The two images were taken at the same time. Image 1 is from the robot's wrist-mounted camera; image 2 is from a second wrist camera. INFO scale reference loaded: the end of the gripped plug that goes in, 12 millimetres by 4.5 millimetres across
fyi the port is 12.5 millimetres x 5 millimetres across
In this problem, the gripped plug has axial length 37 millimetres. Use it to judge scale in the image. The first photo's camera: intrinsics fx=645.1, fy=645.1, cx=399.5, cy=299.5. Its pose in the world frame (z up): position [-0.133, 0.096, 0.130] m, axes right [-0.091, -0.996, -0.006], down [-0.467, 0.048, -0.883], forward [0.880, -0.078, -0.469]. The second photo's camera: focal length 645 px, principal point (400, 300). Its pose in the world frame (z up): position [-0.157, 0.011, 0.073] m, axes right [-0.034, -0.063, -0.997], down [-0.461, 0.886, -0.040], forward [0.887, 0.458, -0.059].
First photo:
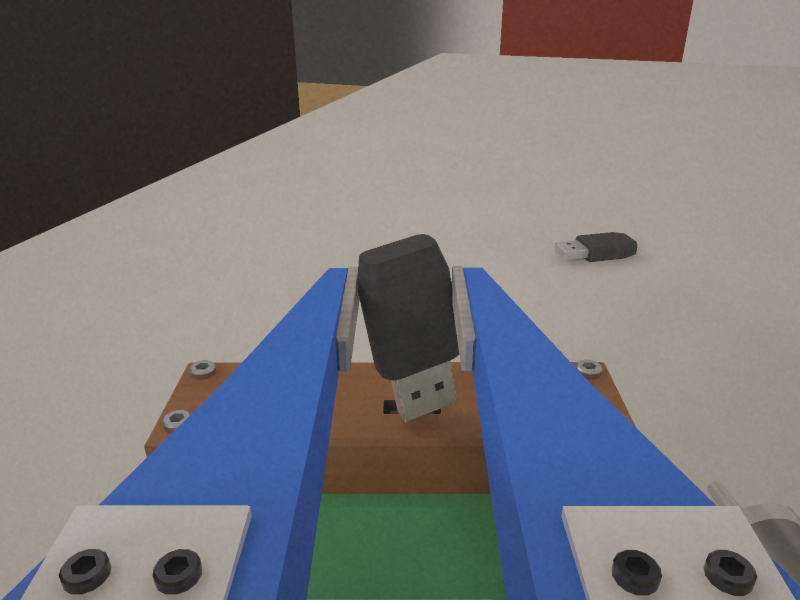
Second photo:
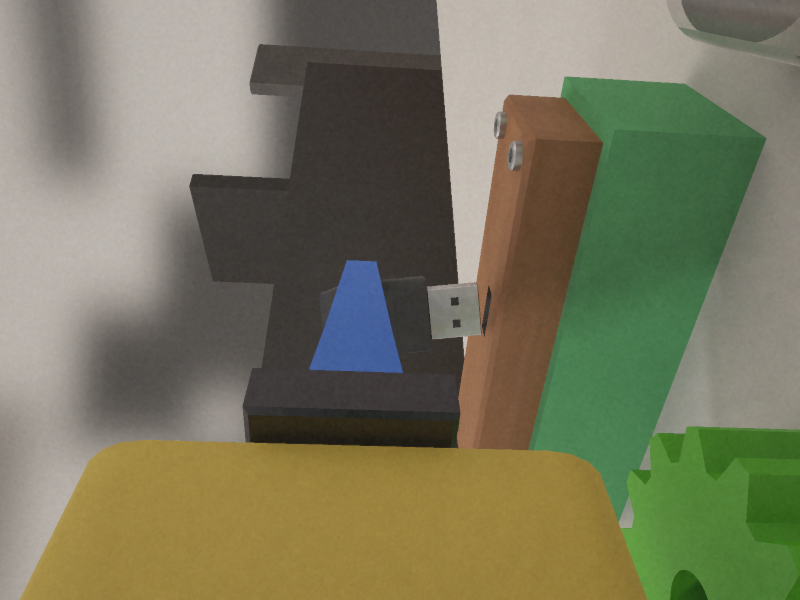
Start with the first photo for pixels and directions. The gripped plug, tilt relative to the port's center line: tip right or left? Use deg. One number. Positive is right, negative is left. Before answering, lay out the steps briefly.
Tip at (427, 407)
30 mm back along its center line: (403, 281)
If it were straight, that would be at (429, 279)
The difference has a component of 25.8 px left
At about 5.28 px/mm, that's 25.8 / 5.28 = 4.9 mm
Its rear end leans asin(4.9 / 30) = 9° that way, so its tip points right
So: 9
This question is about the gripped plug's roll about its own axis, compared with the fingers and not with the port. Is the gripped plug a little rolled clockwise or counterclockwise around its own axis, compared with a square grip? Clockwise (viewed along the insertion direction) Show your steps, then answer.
Across its tip, its midline runs from (401, 417) to (452, 397)
Square in the fingers, that would run from (399, 410) to (455, 403)
So it's rolled about 22° counterclockwise
So: Counterclockwise
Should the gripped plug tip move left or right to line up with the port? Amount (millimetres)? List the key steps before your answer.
Tip at (427, 407), port at (411, 406)
Gap along the axis ≈ 2.7 mm
Pushed straight in, it lands at (427, 417)
Its miss has a component of 15.4 px right
Scale that way ≈ 4.64 px/mm
Offset = 15.4 / 4.64 = 3.3 mm
So: Left, 3.3 mm
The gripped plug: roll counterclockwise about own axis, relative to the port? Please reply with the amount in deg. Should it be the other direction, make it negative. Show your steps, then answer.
Across its tip, its midline runs from (401, 417) to (452, 397)
Matched to the port, that would run from (399, 410) to (455, 403)
So it's rolled about 22° counterclockwise
So: 22
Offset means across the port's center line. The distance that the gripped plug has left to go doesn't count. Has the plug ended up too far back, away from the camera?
No
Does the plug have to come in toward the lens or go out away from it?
out
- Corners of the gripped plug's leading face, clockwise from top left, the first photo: (397, 411), (448, 391), (457, 402), (405, 423)
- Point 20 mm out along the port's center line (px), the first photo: (412, 327)
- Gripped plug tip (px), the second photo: (479, 308)
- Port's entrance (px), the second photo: (486, 311)
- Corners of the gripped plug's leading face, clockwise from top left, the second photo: (476, 281), (478, 284), (482, 335), (480, 330)
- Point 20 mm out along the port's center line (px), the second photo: (404, 308)
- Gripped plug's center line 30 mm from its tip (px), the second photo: (352, 320)
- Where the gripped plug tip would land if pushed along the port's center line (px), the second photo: (490, 308)
